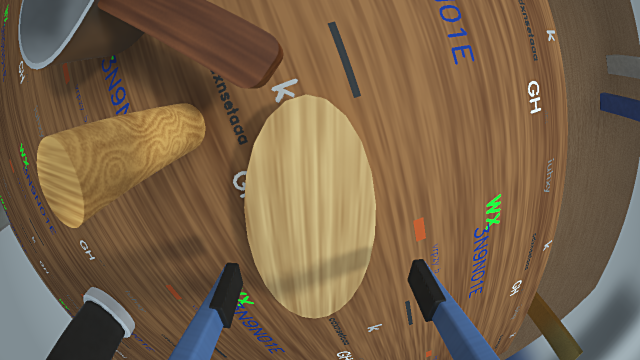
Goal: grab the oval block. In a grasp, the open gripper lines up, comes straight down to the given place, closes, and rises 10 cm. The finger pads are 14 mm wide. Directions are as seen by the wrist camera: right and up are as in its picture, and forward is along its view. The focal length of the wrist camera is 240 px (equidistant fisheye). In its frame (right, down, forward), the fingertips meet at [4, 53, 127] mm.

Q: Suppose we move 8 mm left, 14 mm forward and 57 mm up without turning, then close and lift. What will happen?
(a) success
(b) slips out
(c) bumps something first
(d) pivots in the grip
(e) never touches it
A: a
